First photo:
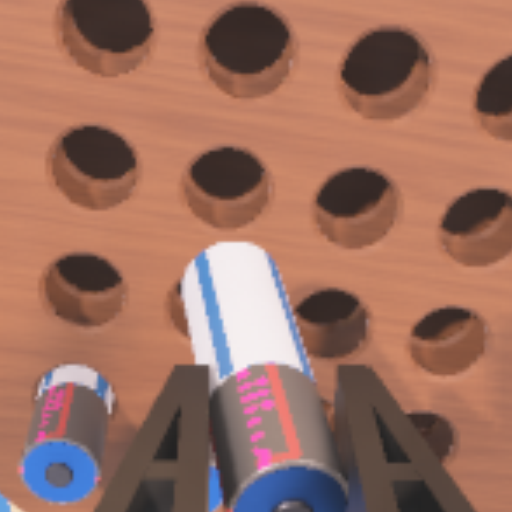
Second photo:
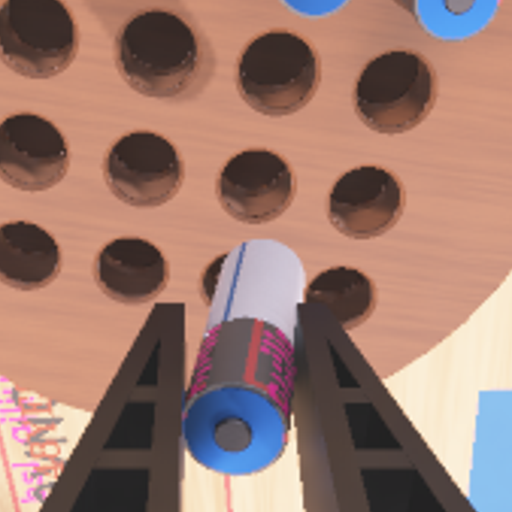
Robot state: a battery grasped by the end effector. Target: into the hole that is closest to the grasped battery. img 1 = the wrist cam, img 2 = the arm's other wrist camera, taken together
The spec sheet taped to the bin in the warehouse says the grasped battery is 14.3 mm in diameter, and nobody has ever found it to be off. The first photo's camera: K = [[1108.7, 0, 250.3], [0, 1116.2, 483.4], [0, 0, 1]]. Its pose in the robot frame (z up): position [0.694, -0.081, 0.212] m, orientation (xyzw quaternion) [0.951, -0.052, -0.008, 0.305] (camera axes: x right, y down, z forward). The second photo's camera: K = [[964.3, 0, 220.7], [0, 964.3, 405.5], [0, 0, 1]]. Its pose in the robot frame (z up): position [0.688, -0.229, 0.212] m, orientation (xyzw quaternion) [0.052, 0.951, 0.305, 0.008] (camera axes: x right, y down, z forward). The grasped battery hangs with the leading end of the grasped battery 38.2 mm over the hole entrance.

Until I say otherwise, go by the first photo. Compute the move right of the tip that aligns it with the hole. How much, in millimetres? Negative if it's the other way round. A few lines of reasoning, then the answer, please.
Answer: Tip at (231, 284), hole at (227, 191)
Gap along the axis ≈ 38.2 mm
Pushed straight in, it lands at (230, 188)
Its miss has a component of 3.5 px right
Scale that way ≈ 5.77 px/mm
Offset = 3.5 / 5.77 = 0.6 mm
=> -0.6

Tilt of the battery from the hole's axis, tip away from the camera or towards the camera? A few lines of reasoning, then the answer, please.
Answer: Tip at (231, 284)
30 mm back along its center line: (262, 406)
If it were straight, that would be at (231, 391)
The difference has a component of 16.7 px away from the camera
At about 6.98 px/mm, that's 16.7 / 6.98 = 2.4 mm
Its back end leans asin(2.4 / 30) = 5° that way, so its tip points towards the camera
=> Towards

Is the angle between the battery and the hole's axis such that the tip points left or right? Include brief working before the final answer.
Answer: Tip at (231, 284)
30 mm back along its center line: (262, 406)
If it were straight, that would be at (231, 391)
The difference has a component of 31.4 px right
At about 8.08 px/mm, that's 31.4 / 8.08 = 3.9 mm
Its back end leans asin(3.9 / 30) = 7° that way, so its tip points left
=> Left
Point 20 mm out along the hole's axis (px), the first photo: (227, 238)
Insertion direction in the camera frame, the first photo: [-0.02, -0.58, 0.81]
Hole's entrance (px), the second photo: (256, 186)
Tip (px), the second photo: (262, 277)
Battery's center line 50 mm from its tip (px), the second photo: (233, 432)
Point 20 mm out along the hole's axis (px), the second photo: (261, 228)
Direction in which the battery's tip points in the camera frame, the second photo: [0.11, -0.51, 0.85]
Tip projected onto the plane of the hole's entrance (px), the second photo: (252, 189)
